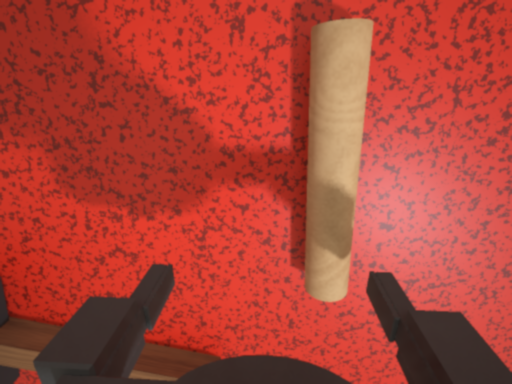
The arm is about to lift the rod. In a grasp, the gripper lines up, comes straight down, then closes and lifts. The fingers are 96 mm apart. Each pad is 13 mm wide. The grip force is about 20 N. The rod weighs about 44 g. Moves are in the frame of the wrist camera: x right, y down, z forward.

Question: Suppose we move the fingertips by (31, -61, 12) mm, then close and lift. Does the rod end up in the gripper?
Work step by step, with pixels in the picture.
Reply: Open fingertips: (236, 157) and (415, 160)
Their height above the table: 5 mm
Way in: clear.
The fingers overlap it by 20 mm from their tips.
Width at the pads: 26 mm
Once gripped, the pads press on it head-on.
Weight: about 44 g
Center of mass: (332, 179), 9 mm horizontally from the middle of where it's gripped
The pads can hold that.
Answer: Yes

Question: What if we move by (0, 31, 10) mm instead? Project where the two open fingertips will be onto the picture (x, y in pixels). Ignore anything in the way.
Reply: (179, 326) and (359, 334)
